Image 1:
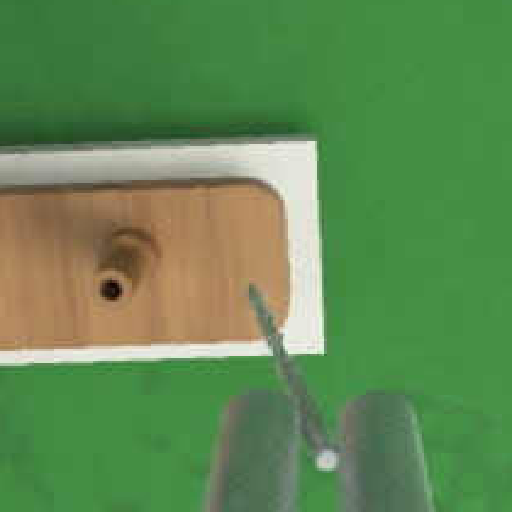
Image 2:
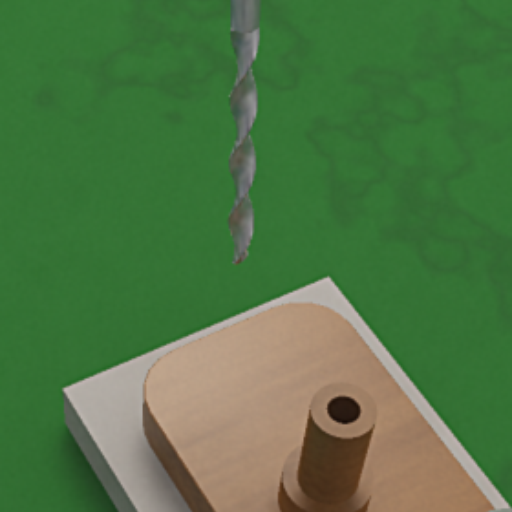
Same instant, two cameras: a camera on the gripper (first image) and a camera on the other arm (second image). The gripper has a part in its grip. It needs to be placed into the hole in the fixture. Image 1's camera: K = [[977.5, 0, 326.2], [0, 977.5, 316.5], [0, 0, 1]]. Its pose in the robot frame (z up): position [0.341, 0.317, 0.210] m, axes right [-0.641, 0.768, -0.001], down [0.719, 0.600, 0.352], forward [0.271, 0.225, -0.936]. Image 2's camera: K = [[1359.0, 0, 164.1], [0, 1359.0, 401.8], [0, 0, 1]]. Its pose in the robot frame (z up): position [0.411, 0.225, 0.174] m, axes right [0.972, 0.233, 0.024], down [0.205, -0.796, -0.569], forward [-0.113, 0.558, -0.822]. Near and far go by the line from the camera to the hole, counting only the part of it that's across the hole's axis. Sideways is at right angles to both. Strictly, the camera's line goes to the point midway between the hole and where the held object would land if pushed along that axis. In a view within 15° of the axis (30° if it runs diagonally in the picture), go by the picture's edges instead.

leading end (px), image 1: (254,290)
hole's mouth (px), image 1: (110,290)
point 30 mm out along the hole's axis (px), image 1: (72,351)
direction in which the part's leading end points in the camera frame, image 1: [-0.23, -0.40, 0.89]
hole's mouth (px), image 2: (343,409)
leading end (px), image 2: (240,257)
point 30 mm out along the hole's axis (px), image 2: (381,251)
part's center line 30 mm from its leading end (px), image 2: (244,52)
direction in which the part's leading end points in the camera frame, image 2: [0.02, 0.75, 0.66]
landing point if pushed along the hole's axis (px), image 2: (239,259)
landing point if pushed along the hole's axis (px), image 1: (254,289)
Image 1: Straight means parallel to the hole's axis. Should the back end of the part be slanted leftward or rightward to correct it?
It should be slanted leftward.
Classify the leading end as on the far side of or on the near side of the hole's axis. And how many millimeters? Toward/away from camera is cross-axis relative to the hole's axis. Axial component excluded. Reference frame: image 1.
near side, 11.4 mm
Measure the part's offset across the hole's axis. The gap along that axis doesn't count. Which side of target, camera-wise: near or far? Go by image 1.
Near.
